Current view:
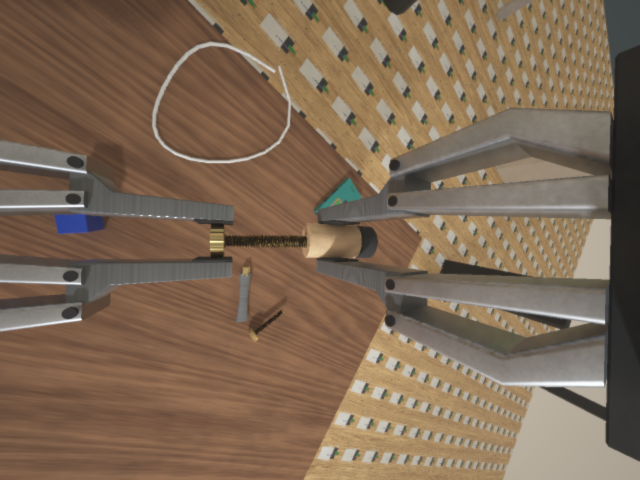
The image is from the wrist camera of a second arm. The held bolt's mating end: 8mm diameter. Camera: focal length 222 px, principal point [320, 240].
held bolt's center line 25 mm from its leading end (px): [265, 241]
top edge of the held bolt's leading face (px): [306, 235]
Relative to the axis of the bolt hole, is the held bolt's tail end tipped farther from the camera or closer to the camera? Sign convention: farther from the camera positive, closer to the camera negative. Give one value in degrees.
-3.0
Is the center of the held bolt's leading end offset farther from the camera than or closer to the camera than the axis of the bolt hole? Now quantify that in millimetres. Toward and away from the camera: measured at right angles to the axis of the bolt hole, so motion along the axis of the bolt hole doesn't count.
Hard to tell from this view: somewhere between 10 mm closer and 1 mm farther. I'd look again from closer, or from another side.
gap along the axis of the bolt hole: 0 mm
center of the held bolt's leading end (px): [306, 241]
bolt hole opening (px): [305, 240]
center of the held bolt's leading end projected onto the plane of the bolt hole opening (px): [306, 241]
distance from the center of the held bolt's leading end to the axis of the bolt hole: 3 mm
